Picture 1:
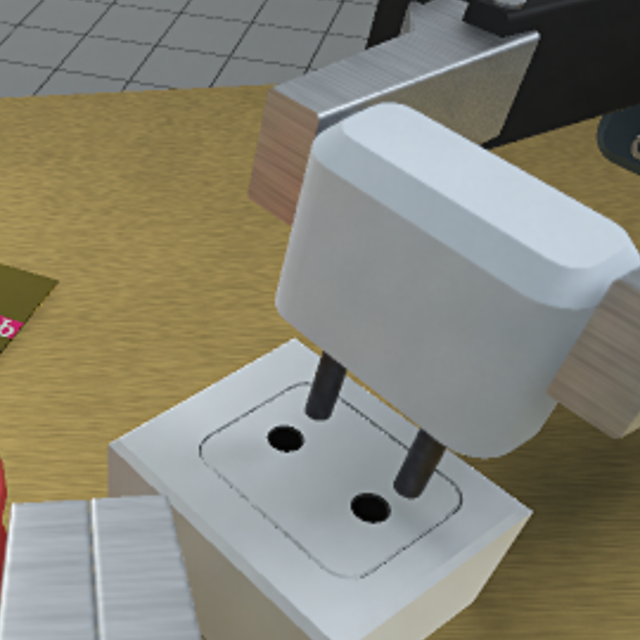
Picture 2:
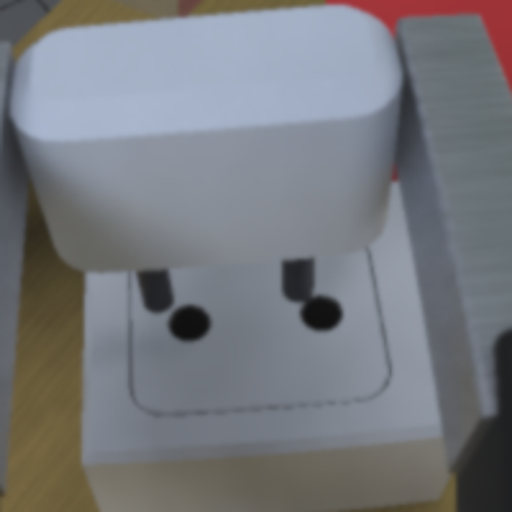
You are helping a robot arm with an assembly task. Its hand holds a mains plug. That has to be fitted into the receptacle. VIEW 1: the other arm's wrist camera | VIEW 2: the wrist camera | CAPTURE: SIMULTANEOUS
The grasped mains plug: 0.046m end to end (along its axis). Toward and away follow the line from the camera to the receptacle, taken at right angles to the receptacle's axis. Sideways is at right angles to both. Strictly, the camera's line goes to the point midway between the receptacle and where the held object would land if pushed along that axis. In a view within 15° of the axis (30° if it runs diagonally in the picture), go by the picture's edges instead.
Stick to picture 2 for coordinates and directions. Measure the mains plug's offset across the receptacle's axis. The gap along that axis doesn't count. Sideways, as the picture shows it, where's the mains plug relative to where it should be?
Too far left
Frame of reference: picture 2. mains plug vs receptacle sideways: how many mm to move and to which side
4 mm, right
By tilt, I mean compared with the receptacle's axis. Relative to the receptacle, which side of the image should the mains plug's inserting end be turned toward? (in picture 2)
Left
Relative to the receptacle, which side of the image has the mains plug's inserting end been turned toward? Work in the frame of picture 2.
Right
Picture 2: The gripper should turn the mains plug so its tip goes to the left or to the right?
So the tip goes to the left.
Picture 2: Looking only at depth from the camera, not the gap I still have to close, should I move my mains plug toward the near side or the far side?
Toward the far side.
